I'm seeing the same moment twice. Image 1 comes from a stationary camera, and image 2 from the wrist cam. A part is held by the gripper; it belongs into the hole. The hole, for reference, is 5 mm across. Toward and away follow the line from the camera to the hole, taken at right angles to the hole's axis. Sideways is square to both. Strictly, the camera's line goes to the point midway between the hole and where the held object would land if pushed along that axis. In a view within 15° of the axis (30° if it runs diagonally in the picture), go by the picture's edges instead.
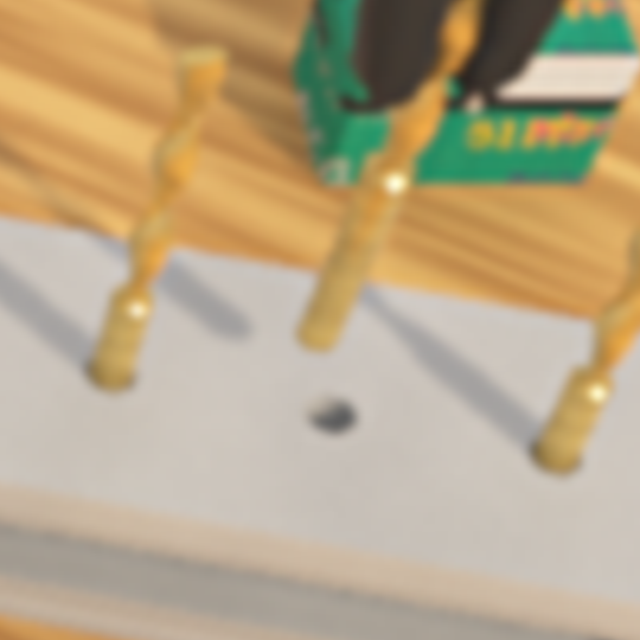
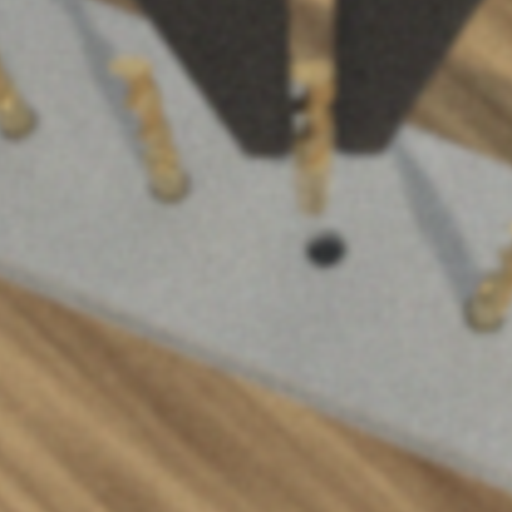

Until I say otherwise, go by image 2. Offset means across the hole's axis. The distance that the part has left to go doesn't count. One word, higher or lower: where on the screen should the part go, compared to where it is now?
lower
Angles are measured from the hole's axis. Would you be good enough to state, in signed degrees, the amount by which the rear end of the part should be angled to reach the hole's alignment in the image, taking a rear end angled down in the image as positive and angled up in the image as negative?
-4°
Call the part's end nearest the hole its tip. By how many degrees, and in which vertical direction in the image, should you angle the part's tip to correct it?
4° down
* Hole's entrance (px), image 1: [330, 414]
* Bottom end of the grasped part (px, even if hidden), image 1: [315, 338]
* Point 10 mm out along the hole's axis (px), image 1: [357, 341]
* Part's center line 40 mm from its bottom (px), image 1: [446, 37]
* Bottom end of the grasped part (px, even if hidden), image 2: [312, 200]
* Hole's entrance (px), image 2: [325, 248]
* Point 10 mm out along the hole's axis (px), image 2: [326, 227]
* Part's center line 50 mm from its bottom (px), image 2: [313, 83]
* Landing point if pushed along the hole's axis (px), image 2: [312, 213]
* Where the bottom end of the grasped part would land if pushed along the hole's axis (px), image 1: [300, 382]
